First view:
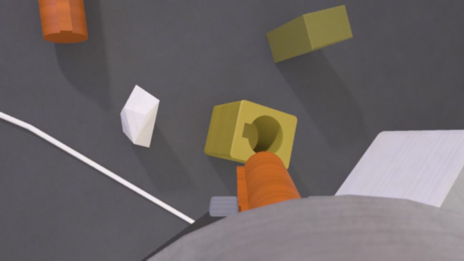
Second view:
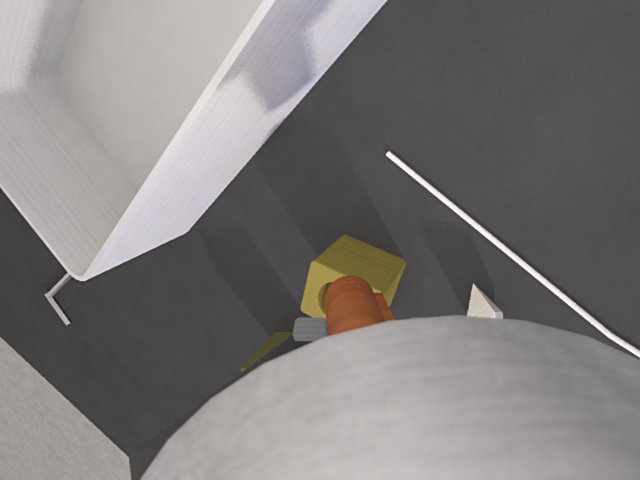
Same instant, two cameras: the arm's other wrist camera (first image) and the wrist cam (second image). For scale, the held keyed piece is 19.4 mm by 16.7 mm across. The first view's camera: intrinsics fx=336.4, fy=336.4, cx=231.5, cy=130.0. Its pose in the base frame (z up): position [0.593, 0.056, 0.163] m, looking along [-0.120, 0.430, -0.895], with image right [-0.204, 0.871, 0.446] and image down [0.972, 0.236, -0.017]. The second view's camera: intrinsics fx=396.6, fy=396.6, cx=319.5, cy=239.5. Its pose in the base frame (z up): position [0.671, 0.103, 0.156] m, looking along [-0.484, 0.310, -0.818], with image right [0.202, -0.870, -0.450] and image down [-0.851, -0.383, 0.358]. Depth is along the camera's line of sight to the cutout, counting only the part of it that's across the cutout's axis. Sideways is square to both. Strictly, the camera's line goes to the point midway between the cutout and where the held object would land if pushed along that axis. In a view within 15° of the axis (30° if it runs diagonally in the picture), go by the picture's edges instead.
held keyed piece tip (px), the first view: (264, 171)
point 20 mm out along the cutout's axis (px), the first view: (292, 135)
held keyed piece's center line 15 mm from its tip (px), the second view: (353, 315)
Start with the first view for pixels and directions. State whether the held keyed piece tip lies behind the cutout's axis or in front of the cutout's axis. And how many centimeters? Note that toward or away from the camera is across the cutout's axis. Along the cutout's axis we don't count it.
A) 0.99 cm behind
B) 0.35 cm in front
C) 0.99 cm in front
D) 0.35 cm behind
C
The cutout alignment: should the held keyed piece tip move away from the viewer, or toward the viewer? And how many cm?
0.99 cm away
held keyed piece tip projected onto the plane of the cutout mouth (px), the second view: (366, 277)
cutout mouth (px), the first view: (266, 135)
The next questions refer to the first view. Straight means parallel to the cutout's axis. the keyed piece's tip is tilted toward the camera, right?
no
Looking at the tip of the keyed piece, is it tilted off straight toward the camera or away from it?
Away
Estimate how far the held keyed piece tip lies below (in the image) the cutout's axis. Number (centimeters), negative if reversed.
1.52
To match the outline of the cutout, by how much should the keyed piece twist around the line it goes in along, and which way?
Clockwise, 16°.
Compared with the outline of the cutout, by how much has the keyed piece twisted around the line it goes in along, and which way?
Anticlockwise, 16°.
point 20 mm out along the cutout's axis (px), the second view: (316, 330)
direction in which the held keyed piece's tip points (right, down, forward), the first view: [0.00, -0.20, 0.98]
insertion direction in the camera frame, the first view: [-0.45, 0.02, 0.89]
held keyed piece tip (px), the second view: (349, 298)
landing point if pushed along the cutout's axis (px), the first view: (244, 168)
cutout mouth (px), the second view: (338, 303)
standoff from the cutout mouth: 1.63 cm
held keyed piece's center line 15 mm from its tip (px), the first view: (268, 184)
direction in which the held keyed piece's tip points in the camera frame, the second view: [0.00, -0.20, 0.98]
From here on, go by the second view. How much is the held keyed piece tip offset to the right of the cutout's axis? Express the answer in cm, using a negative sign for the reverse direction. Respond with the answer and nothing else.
0.21
